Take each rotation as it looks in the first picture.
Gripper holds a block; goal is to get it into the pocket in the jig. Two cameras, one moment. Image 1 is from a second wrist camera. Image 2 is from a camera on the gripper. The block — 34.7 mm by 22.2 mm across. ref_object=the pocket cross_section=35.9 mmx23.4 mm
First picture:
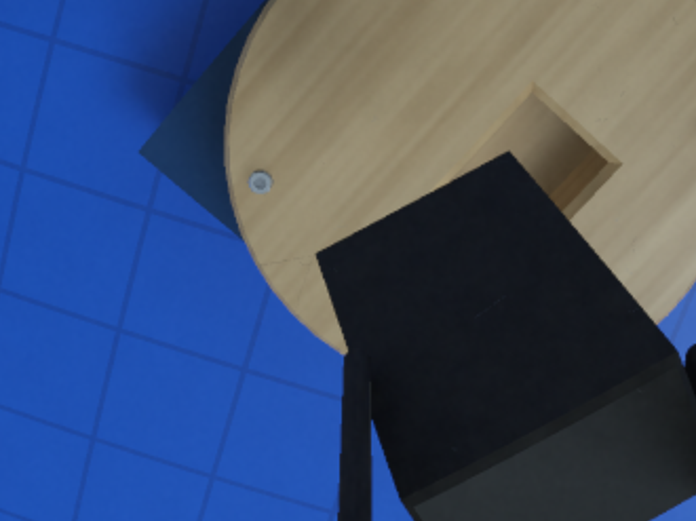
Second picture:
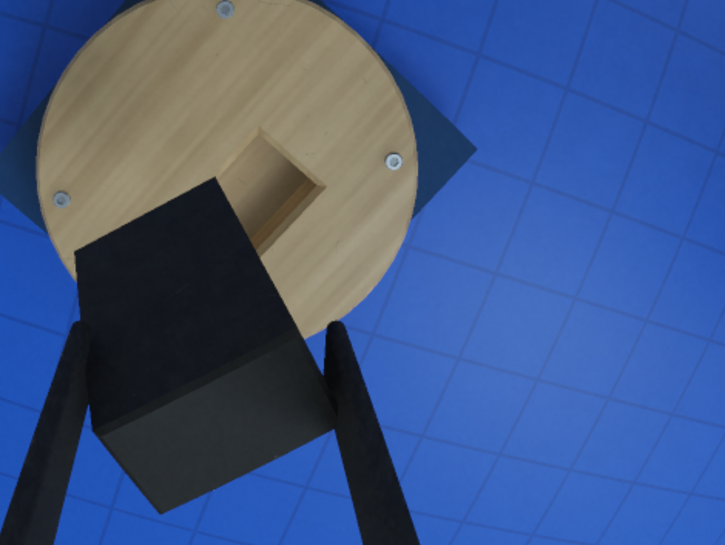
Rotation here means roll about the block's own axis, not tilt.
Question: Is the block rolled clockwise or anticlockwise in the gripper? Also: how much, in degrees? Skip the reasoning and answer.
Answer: Anticlockwise, 26.0 degrees
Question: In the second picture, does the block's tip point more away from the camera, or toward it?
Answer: Away
